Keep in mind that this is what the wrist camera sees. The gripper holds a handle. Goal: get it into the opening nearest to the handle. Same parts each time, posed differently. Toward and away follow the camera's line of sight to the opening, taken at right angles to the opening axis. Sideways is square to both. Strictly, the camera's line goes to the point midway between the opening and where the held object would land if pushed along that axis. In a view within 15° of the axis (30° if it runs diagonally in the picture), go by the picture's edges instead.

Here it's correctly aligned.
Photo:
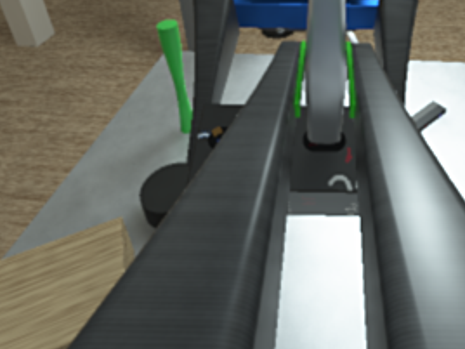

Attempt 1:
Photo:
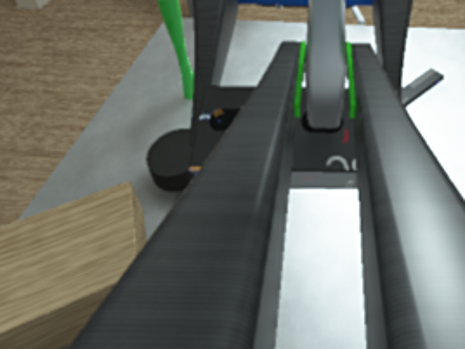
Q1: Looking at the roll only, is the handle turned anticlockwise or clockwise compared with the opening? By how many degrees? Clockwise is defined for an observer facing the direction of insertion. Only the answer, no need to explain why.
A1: 0°

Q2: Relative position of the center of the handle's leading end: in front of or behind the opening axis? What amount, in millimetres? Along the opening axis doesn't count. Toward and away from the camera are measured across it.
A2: in front, 1.2 mm

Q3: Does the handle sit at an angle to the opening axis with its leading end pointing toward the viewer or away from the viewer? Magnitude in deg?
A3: 0°

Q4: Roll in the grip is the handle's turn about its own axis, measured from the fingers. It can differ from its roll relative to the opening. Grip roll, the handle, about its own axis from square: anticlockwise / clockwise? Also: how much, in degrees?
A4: 0°

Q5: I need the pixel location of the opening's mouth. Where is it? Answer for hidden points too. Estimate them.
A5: (322, 121)

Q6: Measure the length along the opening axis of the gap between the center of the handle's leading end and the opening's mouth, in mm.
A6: 0.2 mm

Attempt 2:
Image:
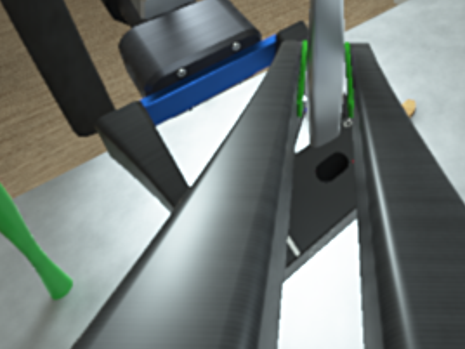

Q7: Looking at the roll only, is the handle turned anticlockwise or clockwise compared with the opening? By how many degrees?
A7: clockwise, 11°

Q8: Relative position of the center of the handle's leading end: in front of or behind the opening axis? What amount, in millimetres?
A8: in front, 3.5 mm

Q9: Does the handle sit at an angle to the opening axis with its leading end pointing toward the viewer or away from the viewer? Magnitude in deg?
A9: away, 8°

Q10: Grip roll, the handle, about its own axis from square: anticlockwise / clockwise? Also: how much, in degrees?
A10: anticlockwise, 29°

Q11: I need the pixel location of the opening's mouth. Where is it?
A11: (332, 166)

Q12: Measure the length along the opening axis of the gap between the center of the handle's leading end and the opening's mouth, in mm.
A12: 27.7 mm

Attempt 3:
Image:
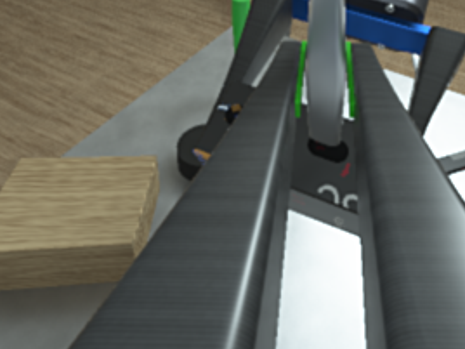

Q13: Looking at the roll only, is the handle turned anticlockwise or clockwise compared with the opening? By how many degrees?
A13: 0°

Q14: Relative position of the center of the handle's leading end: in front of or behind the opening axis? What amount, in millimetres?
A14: behind, 1.4 mm

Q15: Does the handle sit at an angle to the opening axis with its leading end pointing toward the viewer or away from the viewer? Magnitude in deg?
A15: 0°

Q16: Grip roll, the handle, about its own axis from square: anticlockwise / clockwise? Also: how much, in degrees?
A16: clockwise, 19°

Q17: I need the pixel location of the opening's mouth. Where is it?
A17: (328, 147)

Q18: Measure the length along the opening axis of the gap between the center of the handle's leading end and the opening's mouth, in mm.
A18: 5.1 mm

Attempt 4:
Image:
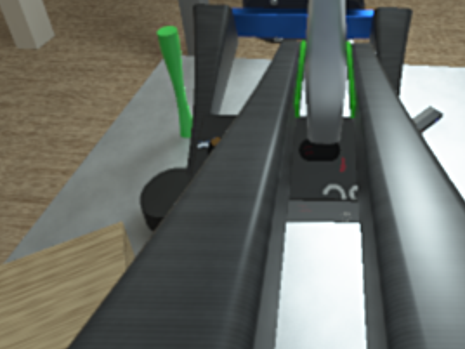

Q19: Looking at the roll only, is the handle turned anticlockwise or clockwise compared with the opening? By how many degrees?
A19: 0°

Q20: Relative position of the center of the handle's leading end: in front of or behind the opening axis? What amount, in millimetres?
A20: behind, 1.0 mm

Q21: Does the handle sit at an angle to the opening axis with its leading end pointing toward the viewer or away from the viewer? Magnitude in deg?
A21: 0°

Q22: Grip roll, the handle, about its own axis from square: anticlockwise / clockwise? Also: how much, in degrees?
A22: 0°

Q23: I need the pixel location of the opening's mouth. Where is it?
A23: (319, 149)

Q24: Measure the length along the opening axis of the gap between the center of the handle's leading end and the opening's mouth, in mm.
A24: 8.6 mm

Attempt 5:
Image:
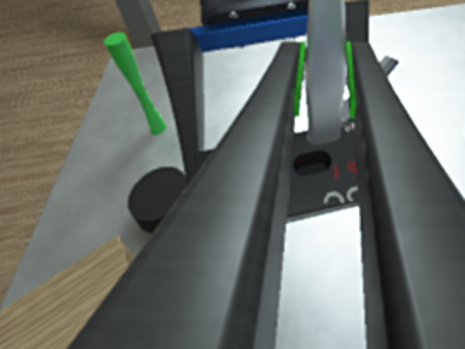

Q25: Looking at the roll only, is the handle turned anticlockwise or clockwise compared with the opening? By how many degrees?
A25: clockwise, 1°

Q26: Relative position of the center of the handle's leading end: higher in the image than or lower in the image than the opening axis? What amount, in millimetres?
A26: higher, 4.4 mm

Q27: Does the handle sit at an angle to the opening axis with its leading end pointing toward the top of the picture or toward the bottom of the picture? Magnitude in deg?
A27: down, 8°

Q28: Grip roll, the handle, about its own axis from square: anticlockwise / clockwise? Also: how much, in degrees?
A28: anticlockwise, 12°

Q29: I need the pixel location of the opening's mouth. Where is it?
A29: (312, 162)

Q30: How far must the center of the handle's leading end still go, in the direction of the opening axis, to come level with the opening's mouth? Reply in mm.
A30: Can't tell exactly when looking along the axis: probably 17 to 37 mm. A side view would help.

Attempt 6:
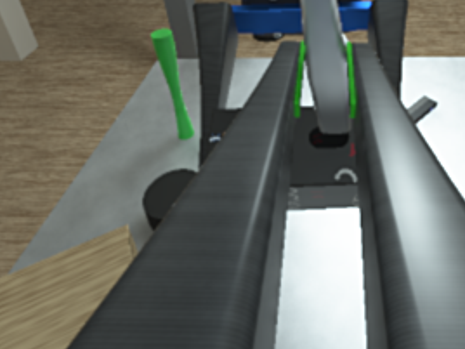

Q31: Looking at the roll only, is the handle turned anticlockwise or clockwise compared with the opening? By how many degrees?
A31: clockwise, 3°

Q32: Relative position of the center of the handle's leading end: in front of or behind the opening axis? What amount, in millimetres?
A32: in front, 0.7 mm

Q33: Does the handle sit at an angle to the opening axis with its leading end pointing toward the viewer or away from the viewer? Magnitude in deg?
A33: away, 4°

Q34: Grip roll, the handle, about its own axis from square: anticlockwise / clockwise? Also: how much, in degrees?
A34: 0°

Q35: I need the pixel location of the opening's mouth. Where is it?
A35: (328, 137)

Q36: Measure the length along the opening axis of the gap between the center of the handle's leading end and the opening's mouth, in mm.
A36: 10.6 mm

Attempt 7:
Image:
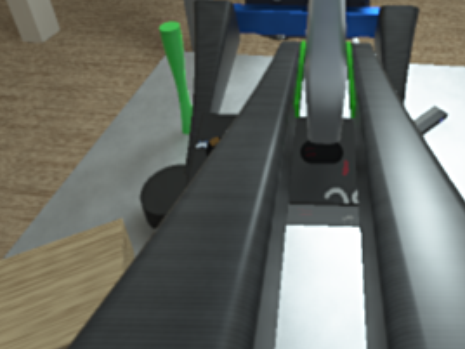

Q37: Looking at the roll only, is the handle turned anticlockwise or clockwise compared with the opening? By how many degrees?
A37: anticlockwise, 1°

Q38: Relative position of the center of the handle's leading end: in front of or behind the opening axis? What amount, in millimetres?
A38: behind, 3.7 mm

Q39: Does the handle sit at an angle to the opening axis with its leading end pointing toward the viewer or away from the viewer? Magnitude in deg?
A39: 0°

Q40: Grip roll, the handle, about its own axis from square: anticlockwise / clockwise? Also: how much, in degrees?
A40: 0°

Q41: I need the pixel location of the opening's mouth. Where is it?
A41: (321, 151)

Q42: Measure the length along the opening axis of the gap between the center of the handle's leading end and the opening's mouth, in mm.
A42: 3.3 mm
